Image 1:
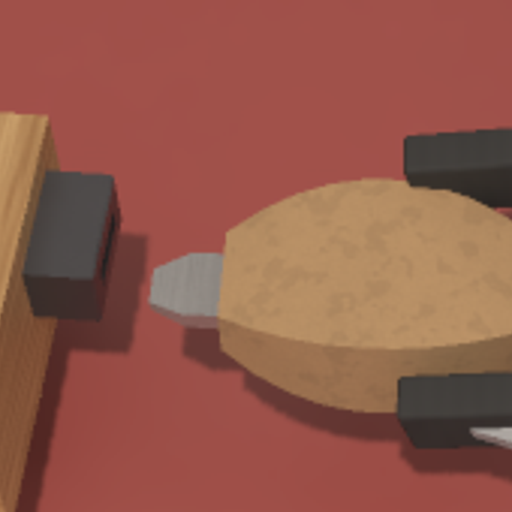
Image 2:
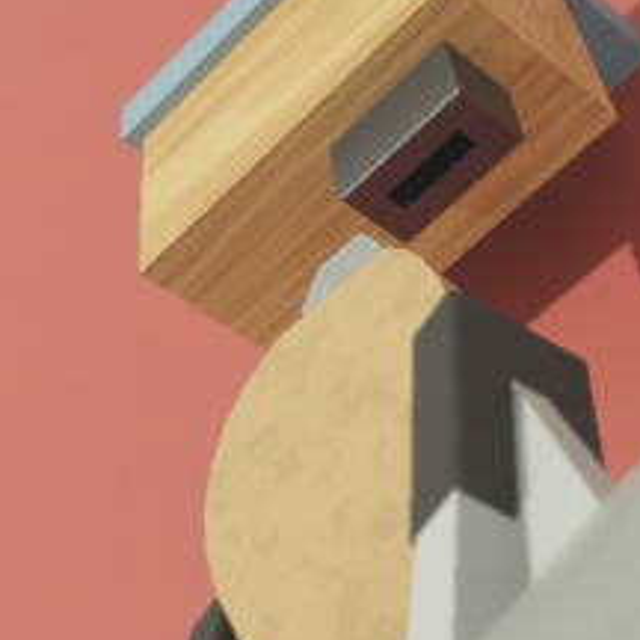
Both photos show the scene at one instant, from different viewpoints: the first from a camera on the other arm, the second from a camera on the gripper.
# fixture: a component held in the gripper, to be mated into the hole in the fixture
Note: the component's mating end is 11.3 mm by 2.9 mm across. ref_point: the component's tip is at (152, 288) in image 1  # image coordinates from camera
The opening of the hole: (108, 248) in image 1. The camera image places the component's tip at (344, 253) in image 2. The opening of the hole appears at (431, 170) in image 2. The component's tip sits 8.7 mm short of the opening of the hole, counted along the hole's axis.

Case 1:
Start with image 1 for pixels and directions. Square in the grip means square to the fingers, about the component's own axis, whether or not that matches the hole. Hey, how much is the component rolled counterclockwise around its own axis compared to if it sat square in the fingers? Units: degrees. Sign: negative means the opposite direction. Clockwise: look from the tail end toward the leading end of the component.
-15

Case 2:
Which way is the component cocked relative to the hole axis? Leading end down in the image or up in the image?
Down

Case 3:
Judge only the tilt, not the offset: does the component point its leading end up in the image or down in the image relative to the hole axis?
Down

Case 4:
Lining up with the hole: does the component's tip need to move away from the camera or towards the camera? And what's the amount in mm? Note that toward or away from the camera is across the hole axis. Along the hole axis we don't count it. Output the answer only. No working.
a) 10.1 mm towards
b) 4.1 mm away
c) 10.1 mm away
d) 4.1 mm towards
c

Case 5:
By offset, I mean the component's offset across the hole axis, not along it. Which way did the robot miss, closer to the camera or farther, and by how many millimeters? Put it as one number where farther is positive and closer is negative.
-10.1 mm

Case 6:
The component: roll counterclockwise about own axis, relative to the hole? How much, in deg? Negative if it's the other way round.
-3

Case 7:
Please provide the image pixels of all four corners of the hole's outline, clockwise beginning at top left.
(113, 210), (115, 223), (103, 286), (100, 273)

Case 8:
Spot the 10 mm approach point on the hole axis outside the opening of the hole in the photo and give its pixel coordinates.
(174, 252)

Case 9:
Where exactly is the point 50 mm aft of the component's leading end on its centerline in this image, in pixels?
(500, 297)

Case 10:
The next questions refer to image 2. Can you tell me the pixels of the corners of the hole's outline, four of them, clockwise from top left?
(385, 195), (458, 129), (478, 145), (405, 210)

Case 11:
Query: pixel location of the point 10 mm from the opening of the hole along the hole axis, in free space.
(445, 224)

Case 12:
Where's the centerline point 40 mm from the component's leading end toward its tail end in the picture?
(399, 534)

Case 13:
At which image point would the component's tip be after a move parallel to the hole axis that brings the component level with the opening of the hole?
(336, 205)

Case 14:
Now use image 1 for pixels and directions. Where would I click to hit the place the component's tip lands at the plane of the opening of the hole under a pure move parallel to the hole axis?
(92, 284)
